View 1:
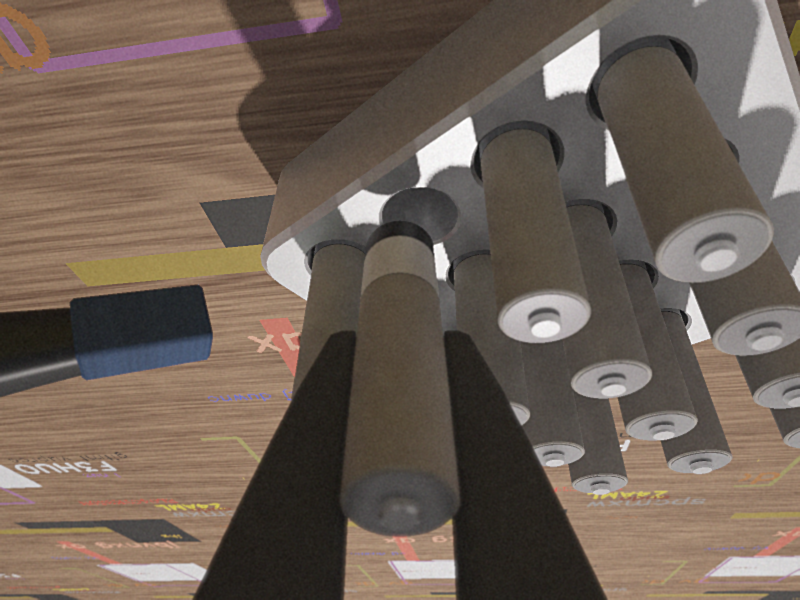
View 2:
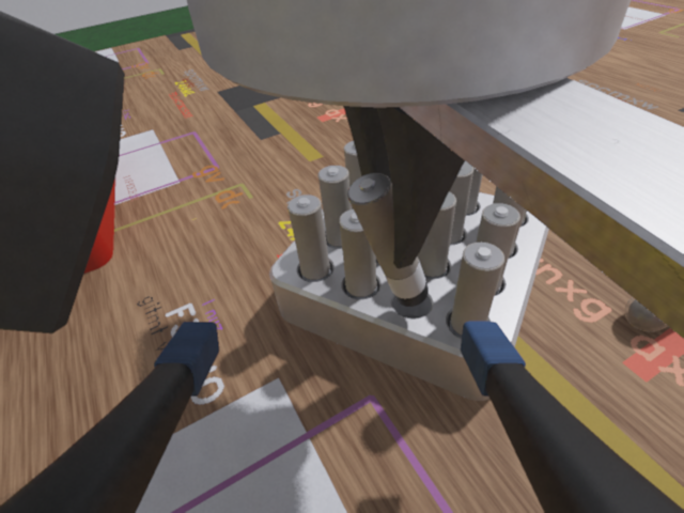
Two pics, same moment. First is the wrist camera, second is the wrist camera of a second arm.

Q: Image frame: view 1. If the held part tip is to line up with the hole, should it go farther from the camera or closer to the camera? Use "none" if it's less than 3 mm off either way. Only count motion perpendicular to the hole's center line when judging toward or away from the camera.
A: none
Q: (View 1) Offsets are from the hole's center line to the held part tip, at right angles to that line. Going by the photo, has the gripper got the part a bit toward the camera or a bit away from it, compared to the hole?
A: A bit toward the camera, 2.1 mm.
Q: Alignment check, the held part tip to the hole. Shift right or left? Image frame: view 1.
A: right
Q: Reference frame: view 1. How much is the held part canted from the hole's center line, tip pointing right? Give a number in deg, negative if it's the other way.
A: -1
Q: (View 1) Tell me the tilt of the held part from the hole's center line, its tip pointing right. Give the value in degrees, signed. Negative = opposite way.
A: -1
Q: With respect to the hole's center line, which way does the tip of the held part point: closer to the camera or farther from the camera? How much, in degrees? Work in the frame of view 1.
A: farther, 16°
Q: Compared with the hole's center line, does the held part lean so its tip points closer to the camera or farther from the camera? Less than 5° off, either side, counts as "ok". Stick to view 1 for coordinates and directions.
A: farther
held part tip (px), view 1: (400,250)
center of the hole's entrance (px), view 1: (419,218)
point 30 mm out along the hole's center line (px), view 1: (419,377)
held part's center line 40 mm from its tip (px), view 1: (400,468)
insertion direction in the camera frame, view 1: [0.02, -0.79, 0.61]
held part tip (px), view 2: (411,292)
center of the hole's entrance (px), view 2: (411,302)
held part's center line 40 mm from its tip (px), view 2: (373,199)
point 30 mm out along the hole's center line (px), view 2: (416,233)
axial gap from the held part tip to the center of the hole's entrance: 9.1 mm
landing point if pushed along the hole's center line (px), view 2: (410,311)
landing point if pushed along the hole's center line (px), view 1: (401,209)
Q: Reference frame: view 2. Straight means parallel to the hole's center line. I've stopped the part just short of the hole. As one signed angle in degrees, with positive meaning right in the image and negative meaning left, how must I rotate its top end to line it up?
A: 15°
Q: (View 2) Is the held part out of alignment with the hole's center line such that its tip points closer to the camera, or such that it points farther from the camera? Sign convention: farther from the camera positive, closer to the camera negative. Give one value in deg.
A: +7
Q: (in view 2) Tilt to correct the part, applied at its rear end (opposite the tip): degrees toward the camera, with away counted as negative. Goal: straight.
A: -7°
